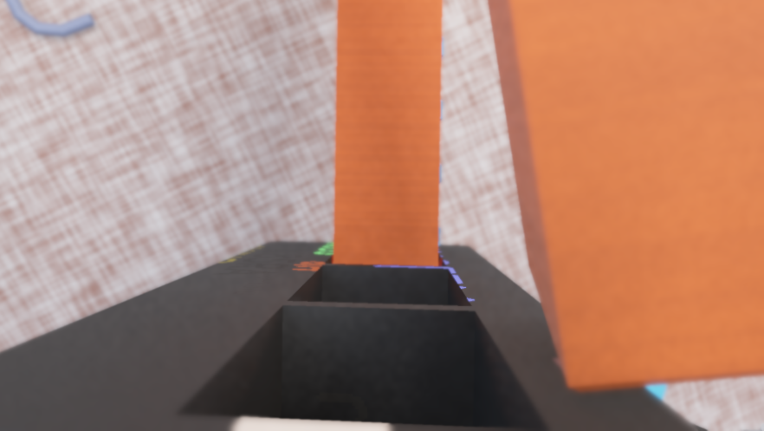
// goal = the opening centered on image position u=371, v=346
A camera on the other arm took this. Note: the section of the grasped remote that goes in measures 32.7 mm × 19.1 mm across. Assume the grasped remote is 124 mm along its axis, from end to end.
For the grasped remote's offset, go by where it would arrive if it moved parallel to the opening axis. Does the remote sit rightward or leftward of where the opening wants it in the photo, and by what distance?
Rightward, 24.0 mm

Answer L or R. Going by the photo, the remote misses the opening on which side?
R

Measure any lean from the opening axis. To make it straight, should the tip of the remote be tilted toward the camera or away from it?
The tip should be tilted 8° toward the camera.

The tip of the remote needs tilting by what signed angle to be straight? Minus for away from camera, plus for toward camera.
+8°

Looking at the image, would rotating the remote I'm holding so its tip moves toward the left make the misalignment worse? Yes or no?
No

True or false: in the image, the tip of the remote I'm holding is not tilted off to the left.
True

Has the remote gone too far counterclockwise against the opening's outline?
No

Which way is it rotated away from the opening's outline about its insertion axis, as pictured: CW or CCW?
CW

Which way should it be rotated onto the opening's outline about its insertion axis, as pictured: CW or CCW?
CCW

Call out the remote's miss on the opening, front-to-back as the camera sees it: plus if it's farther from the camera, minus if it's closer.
+7.7 mm
